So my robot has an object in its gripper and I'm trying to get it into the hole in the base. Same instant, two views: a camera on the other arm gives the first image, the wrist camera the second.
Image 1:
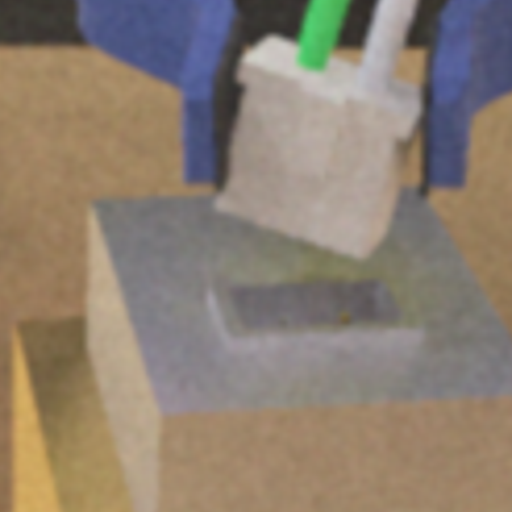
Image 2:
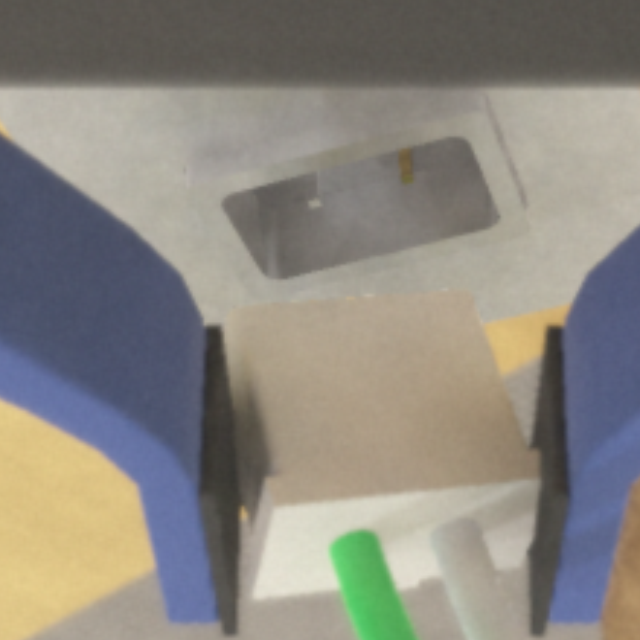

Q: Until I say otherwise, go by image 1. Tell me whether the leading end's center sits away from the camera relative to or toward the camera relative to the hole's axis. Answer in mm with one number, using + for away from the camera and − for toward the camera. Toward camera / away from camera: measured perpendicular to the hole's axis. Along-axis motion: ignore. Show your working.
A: Image 1: leading end at (299, 221), hole at (315, 303)
Image 2: leading end at (340, 341), hole at (362, 211)
Let g be the gap along the axis, d the offset away from image 1's camera, and s the offset to the right in image 1
s ≈ -1.9 mm
In image 1 it looks 7.5 mm out along the axis: 0.9 g + 0.44 d = 7.5
In image 2 it looks 7.4 mm out along the axis: 0.78 g - 0.62 d - 0.01 s = 7.4
Solving: g = 8.8 mm, d = -0.9 mm
Answer: -0.9
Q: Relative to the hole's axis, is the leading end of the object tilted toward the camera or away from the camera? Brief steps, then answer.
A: If it were straight, the object would be seen about 66° from end-on
It's seen about 69° from end-on
Its rear end leans 69 - 66 = 3° away from the camera, so its leading end points toward the camera
Answer: toward
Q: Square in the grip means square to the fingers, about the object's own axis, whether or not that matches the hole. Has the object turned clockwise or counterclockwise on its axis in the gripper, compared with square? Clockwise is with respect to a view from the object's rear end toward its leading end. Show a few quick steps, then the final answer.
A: Across its leading end, its midline runs from (225, 194) to (375, 248)
Square in the fingers, that would run from (222, 200) to (377, 242)
So it's rolled about 11° clockwise
Answer: clockwise
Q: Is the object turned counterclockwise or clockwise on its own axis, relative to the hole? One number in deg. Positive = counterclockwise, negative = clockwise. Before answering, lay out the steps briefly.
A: Across its leading end, its midline runs from (225, 194) to (375, 248)
Matched to the hole, that would run from (222, 209) to (375, 232)
So it's rolled about 29° clockwise
Answer: -29
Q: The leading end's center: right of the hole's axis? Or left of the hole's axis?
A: left
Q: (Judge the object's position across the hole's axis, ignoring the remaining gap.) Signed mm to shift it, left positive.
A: -1.9 mm
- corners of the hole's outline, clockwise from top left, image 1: (225, 286), (384, 278), (406, 321), (243, 329)
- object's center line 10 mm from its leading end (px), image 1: (328, 122)
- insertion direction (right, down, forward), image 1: [-0.01, 0.85, 0.52]
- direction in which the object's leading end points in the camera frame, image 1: [-0.21, 0.84, 0.49]
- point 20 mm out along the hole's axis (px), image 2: (384, 494)
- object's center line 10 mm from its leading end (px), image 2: (383, 476)
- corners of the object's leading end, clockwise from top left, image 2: (226, 303), (473, 284), (442, 376), (209, 397)
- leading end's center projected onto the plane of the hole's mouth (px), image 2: (331, 223)
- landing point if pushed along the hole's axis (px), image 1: (294, 306)
